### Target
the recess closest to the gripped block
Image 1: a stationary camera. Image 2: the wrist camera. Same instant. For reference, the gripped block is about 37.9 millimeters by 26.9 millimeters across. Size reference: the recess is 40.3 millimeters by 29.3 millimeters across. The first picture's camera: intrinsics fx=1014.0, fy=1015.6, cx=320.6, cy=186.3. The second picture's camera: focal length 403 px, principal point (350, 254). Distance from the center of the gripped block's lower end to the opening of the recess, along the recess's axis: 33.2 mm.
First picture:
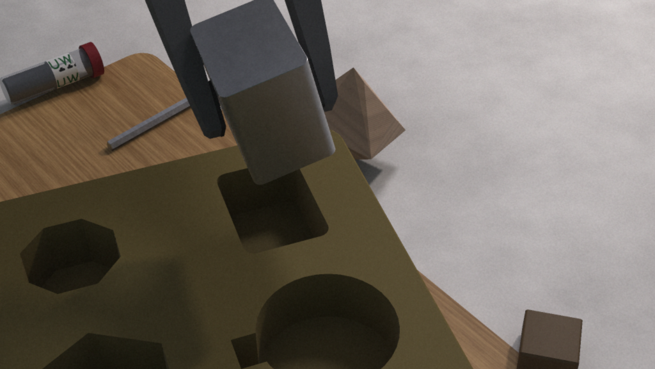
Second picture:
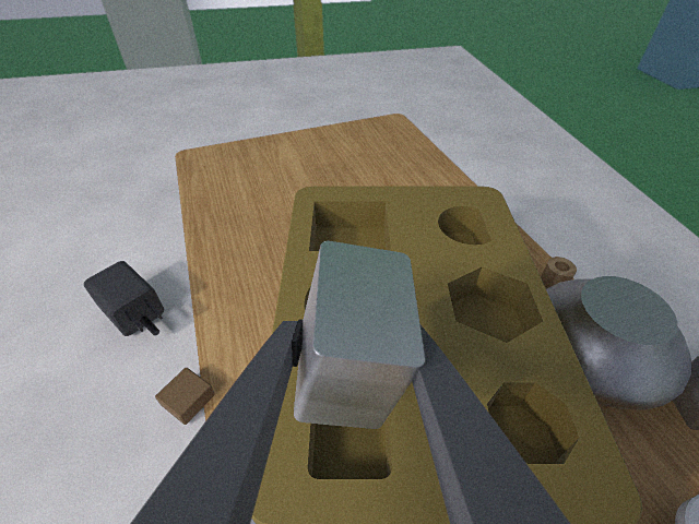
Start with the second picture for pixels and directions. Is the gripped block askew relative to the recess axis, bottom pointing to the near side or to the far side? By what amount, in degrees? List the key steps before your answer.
Bottom at (340, 366)
30 mm back along its center line: (362, 311)
If it were straight, that would be at (338, 309)
The difference has a component of 1.2 px to the near side
At about 2.94 px/mm, that's 1.2 / 2.94 = 0.4 mm
Its back end leans asin(0.4 / 30) = 1° that way, so its bottom points to the far side
=> Far side, 1°

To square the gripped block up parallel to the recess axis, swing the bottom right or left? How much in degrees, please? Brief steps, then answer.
Bottom at (340, 366)
30 mm back along its center line: (362, 311)
If it were straight, that would be at (338, 309)
The difference has a component of 24.0 px right
At about 3.68 px/mm, that's 24.0 / 3.68 = 6.5 mm
Its back end leans asin(6.5 / 30) = 13° that way, so its bottom points left
=> Right, 13°

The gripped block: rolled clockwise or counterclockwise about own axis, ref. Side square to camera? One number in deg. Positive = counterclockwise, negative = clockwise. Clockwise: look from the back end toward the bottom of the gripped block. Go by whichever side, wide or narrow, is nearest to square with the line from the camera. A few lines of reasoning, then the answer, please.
Across its bottom, its midline runs from (298, 362) to (380, 371)
Square to the camera, that would run from (301, 350) to (378, 383)
So it's rolled about 18° counterclockwise
=> 18

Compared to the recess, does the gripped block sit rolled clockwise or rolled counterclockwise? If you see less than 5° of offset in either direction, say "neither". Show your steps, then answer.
Across its bottom, its midline runs from (298, 362) to (380, 371)
Matched to the recess, that would run from (298, 362) to (380, 371)
So it's rolled about 0°
=> neither

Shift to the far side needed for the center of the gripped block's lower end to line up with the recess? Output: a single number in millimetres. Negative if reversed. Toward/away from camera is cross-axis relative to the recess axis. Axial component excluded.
-3.2

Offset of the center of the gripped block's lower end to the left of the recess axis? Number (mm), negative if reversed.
3.1

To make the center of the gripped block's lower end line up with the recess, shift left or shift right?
Right
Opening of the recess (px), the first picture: (271, 203)
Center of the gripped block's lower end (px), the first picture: (278, 132)
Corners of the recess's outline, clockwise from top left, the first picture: (214, 176), (293, 156), (331, 233), (246, 255)
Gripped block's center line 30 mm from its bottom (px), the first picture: (252, 60)
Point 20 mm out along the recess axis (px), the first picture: (268, 159)
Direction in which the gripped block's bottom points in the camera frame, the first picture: [0.22, 0.66, 0.71]
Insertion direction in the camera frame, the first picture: [0.02, 0.73, 0.69]
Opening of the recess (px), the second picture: (349, 420)
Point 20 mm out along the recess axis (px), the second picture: (349, 395)
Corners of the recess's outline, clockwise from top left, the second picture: (314, 371), (385, 371), (392, 479), (306, 479)
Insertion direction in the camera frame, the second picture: [0.00, 0.72, 0.70]
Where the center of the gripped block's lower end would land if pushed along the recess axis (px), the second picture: (341, 412)
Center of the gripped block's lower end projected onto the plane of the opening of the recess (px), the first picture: (282, 207)
